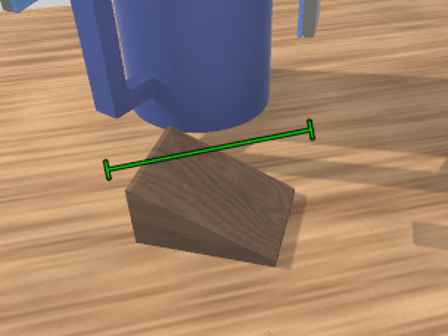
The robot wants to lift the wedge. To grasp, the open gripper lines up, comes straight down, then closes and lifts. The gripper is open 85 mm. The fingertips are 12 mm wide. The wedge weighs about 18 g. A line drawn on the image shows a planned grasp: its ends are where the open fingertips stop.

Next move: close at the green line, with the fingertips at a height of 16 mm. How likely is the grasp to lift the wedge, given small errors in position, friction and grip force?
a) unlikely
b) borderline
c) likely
a
